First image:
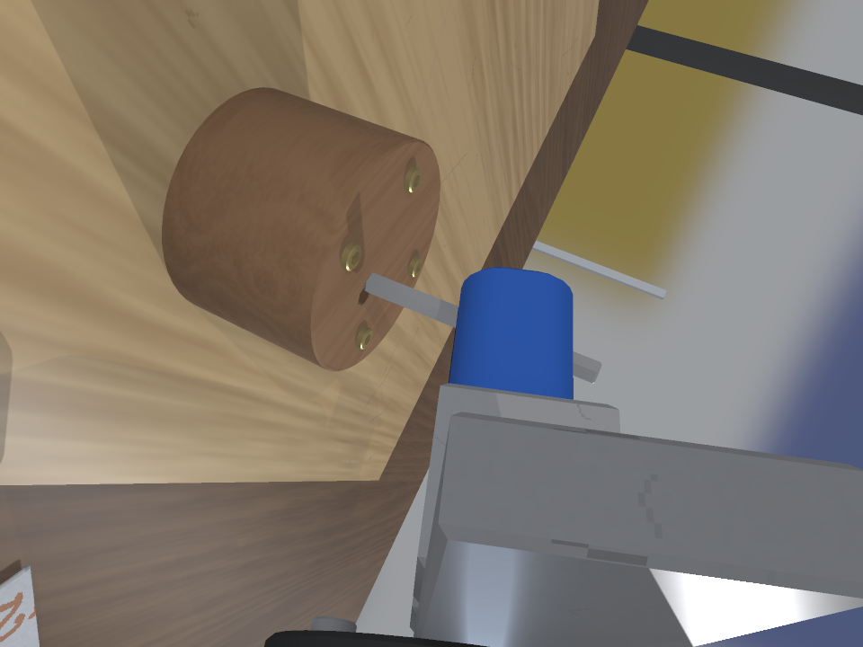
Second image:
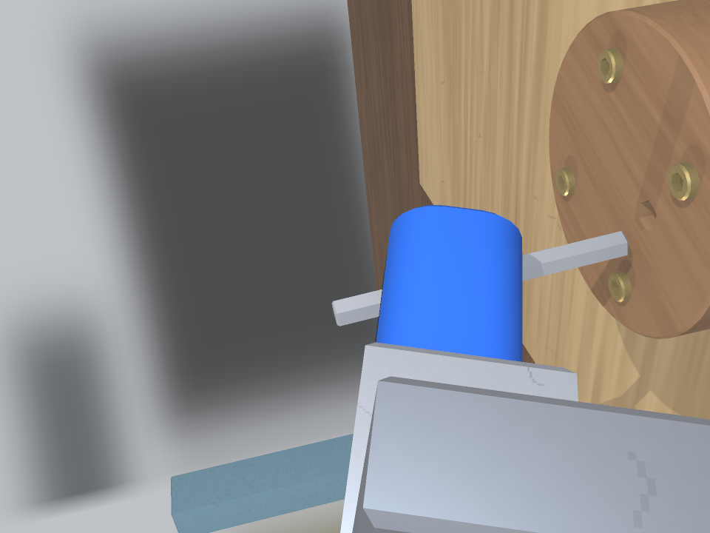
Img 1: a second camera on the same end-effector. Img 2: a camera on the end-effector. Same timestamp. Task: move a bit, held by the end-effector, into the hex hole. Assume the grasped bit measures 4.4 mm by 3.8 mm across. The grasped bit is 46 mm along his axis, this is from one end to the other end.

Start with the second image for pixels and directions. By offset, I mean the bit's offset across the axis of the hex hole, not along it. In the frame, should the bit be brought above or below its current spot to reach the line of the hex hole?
Above
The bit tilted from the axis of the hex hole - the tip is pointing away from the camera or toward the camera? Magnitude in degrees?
toward, 2.7°
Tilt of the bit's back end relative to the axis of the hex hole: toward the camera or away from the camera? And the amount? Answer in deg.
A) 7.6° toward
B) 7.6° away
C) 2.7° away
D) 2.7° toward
C
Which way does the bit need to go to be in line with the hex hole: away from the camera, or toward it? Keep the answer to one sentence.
It needs to go toward the camera.
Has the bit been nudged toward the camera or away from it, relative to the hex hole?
Away from it
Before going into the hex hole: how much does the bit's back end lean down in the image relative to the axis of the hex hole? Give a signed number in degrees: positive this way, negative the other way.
+1.8
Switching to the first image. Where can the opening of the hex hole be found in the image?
[364, 295]
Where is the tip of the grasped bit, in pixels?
[369, 282]
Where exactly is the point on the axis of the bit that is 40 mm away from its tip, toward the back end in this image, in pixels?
[564, 360]
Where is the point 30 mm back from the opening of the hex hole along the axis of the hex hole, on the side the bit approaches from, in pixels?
[498, 354]
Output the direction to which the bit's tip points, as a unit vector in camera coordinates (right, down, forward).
[-0.88, -0.36, 0.31]
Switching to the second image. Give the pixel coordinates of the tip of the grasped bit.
[622, 243]
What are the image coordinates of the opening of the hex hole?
[647, 215]
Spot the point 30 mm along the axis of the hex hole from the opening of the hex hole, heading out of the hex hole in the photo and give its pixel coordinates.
[455, 255]
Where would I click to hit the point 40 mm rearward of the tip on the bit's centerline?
[373, 304]
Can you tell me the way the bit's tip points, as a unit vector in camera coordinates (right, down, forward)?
[0.97, -0.23, 0.08]
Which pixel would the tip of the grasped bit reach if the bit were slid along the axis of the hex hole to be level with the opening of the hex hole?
[635, 240]
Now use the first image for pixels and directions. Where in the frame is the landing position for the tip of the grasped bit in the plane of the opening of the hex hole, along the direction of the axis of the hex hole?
[360, 278]
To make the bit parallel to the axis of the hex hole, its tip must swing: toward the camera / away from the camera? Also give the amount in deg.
toward, 2.9°
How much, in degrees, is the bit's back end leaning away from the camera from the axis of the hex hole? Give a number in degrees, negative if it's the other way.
-2.9
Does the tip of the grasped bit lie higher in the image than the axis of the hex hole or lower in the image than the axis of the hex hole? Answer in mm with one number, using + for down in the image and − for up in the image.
-3
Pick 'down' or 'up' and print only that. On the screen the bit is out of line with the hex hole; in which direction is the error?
up
